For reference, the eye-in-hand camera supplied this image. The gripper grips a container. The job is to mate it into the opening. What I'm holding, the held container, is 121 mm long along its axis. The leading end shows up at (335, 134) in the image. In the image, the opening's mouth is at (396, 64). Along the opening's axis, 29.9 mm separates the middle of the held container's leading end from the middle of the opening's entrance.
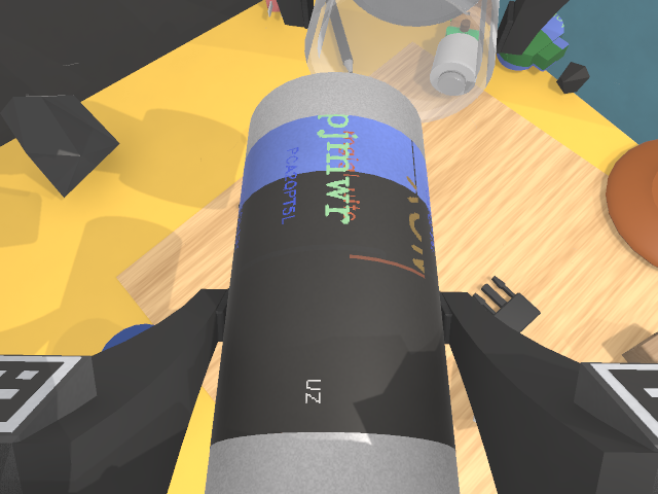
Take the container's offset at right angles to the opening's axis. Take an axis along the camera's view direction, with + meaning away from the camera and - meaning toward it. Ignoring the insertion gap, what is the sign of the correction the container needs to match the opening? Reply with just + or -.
-

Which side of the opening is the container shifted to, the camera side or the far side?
The far side, 1.0 mm.

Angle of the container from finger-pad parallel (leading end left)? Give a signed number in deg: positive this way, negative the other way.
0

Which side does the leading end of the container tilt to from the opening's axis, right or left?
left

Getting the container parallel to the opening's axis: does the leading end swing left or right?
right

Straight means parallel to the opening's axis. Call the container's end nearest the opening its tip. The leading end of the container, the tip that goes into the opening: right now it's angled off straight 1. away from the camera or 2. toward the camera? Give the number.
1

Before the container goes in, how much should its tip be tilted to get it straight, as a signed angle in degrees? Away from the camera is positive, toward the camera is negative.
-6°

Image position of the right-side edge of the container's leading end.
(412, 139)

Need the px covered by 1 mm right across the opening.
3.2

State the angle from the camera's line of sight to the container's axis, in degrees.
48°

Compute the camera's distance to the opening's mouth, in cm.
17.1 cm

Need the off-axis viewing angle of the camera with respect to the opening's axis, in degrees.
46°

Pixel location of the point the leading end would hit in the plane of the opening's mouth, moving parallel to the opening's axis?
(352, 58)

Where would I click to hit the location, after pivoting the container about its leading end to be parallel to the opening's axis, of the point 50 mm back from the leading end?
(300, 294)

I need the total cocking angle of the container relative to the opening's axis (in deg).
11°

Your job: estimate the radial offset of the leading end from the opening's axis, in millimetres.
14.2 mm
